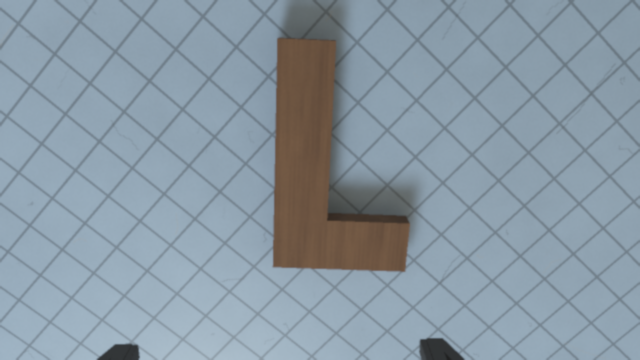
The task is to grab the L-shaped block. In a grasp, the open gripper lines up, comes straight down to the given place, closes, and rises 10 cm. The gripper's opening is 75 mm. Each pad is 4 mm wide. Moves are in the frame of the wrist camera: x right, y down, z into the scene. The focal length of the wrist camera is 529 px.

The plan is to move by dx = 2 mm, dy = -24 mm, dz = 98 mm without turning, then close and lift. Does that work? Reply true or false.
false

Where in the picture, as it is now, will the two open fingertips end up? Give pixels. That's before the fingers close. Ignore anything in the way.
(218, 228) and (384, 225)

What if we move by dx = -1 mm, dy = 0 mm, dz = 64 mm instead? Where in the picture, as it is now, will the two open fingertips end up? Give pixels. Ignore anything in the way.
(193, 297) and (386, 294)

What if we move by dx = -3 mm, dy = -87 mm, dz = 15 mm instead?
(147, 38) and (399, 35)
